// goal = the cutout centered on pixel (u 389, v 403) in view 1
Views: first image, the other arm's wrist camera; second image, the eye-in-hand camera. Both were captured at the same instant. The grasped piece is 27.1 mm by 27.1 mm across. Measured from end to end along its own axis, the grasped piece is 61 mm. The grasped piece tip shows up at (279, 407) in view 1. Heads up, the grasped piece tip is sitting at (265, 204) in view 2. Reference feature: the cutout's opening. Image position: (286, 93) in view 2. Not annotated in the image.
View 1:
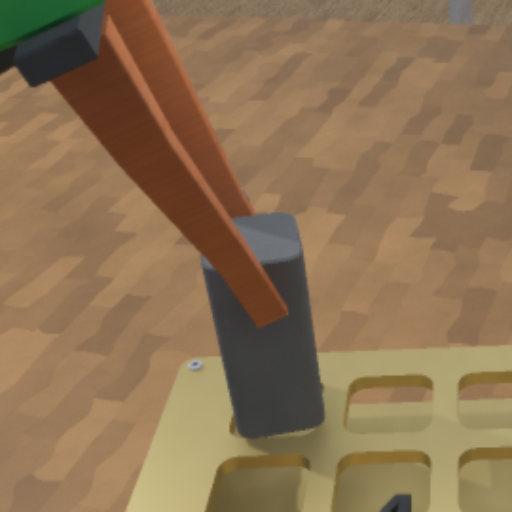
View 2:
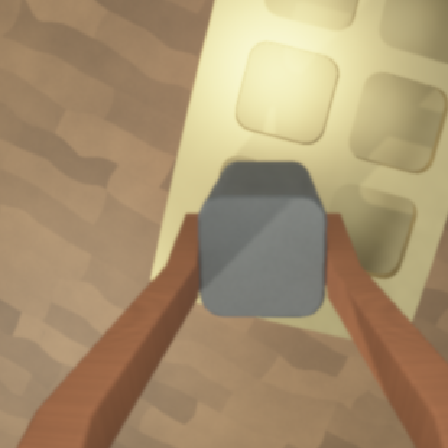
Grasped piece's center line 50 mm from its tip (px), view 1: (255, 272)
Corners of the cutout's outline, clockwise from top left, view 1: (349, 377), (434, 373), (432, 431), (341, 434)
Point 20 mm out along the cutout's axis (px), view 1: (383, 353)
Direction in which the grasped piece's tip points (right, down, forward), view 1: [0.02, 0.79, 0.61]
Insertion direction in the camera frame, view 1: [0.05, 0.78, 0.62]
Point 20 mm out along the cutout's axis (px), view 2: (288, 96)
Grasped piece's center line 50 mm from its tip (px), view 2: (263, 245)
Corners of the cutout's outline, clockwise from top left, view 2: (253, 37), (343, 60), (319, 148), (231, 126)
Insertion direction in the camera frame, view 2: [0.02, -0.21, 0.98]
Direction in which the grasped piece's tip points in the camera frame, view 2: [0.02, -0.18, 0.98]
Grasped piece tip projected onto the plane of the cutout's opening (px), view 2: (265, 203)
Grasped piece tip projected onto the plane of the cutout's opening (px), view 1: (280, 411)

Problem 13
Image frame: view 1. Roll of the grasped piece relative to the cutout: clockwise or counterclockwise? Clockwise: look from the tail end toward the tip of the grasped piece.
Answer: Counterclockwise

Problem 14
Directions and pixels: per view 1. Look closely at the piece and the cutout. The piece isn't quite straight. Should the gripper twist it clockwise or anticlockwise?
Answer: clockwise

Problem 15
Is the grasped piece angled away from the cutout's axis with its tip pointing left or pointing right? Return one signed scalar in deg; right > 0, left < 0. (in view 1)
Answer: -2

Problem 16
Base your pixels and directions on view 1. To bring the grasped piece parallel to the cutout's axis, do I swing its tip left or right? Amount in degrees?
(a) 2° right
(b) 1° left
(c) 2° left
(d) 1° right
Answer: a

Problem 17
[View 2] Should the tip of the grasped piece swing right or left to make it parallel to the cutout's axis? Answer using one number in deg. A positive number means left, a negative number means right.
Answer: 0
